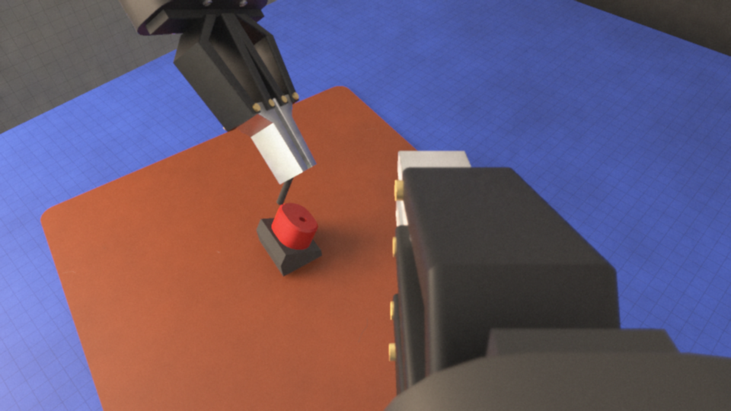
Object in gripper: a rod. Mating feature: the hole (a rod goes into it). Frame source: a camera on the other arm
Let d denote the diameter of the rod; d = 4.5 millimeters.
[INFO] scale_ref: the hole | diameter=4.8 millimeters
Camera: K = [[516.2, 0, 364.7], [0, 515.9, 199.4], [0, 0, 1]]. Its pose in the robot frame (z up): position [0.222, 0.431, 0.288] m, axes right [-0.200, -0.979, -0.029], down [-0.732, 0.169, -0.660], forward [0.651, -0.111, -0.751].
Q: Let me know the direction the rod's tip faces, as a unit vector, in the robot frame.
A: [-0.17, 0.46, -0.87]

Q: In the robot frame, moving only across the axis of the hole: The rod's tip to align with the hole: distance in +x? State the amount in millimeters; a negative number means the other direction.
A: -10.9

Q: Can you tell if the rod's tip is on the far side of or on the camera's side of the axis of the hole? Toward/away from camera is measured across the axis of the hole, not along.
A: far side

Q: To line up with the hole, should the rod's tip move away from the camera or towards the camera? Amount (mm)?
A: towards, 4.3 mm

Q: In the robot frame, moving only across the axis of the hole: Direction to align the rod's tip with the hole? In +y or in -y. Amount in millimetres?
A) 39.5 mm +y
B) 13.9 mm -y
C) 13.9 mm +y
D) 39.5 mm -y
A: B

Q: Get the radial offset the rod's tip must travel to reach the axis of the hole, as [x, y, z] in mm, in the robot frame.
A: [-10.9, -13.9, -5.3]
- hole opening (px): (302, 219)
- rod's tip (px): (279, 203)
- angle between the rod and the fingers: 57 degrees
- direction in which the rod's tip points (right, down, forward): [-0.39, 0.78, 0.50]
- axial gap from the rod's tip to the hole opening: 1.3 mm
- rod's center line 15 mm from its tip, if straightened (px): (287, 185)
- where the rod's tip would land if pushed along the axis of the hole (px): (278, 205)
